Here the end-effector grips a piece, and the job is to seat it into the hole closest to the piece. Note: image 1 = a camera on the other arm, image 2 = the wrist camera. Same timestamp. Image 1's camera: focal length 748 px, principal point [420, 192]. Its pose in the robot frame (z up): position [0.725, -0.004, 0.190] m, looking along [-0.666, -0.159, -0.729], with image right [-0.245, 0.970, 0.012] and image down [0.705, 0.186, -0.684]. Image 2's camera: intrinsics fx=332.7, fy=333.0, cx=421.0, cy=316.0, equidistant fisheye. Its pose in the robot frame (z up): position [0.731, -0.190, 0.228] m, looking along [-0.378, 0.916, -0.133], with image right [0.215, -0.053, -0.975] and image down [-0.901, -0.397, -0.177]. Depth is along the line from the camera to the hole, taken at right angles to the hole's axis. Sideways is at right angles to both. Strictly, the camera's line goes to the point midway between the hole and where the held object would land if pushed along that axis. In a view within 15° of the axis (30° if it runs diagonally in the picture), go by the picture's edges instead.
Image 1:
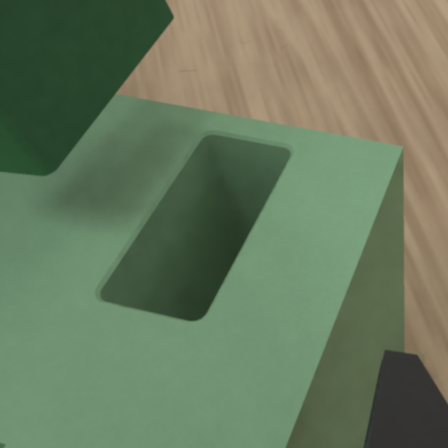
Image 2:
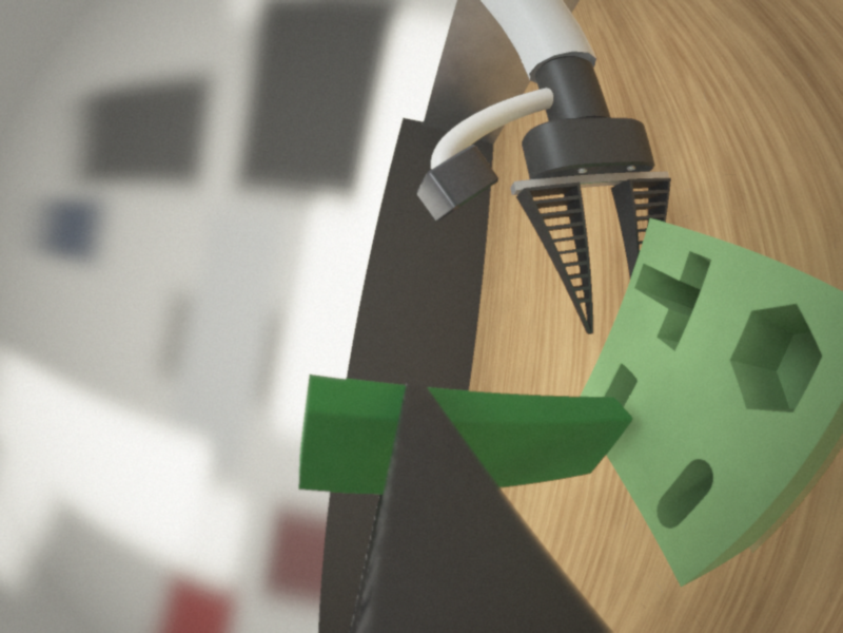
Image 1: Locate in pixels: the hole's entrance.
[203, 215]

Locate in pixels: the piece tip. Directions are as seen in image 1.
[77, 85]

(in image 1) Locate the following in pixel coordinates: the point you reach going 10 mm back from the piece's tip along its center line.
[45, 38]

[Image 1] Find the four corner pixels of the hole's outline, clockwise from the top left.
[205, 130], [294, 147], [200, 321], [93, 296]

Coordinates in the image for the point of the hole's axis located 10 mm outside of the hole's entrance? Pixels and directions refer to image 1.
[191, 175]

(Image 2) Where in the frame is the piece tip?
[601, 436]

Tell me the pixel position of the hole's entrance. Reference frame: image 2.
[613, 400]

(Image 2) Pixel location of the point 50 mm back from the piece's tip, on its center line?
[529, 442]

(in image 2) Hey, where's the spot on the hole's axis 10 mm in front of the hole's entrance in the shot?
[600, 399]

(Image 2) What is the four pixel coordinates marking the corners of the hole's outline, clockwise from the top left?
[620, 362], [637, 379], [604, 438], [591, 418]

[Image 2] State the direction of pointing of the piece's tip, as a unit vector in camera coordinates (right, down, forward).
[0.93, 0.16, 0.33]

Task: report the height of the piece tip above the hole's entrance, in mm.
19 mm

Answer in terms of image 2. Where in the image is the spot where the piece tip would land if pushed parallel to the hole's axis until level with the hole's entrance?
[625, 436]

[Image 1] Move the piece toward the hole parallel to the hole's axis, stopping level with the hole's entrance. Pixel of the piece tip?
[109, 162]

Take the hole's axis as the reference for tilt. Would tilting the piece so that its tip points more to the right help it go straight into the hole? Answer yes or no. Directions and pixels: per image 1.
no

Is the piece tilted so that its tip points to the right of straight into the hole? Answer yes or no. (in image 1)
yes

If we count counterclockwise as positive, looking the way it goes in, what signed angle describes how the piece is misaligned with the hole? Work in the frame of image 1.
-2°

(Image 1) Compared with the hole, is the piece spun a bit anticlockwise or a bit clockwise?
clockwise

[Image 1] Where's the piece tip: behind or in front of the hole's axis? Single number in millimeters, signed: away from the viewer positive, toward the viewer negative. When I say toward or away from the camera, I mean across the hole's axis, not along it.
21

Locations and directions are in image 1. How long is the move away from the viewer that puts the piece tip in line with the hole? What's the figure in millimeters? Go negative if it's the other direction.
-21

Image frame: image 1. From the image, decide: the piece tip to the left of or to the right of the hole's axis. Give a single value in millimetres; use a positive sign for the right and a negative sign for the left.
-12

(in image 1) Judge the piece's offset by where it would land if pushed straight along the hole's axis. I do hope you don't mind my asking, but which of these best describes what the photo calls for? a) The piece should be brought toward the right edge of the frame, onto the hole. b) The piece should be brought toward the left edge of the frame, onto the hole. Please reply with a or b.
a

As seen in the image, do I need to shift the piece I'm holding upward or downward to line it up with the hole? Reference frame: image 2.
upward
